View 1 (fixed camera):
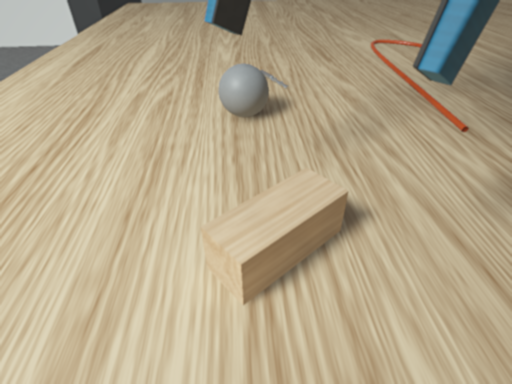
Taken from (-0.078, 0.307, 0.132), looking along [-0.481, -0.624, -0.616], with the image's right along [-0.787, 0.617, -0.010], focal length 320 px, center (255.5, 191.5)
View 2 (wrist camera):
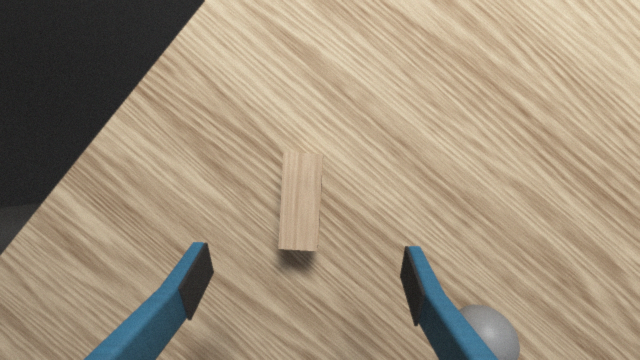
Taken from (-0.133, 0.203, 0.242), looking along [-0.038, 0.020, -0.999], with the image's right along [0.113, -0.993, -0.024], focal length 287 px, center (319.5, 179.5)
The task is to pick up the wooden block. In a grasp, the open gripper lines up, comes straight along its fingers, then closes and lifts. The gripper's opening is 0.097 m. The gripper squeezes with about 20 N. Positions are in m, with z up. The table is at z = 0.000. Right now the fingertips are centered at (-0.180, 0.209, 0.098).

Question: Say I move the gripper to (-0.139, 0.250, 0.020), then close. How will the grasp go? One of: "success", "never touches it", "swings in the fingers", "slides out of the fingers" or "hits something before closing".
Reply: success

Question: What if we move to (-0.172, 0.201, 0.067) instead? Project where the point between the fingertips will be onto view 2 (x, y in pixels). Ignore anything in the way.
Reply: (324, 233)

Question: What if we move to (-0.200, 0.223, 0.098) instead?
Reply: (274, 296)
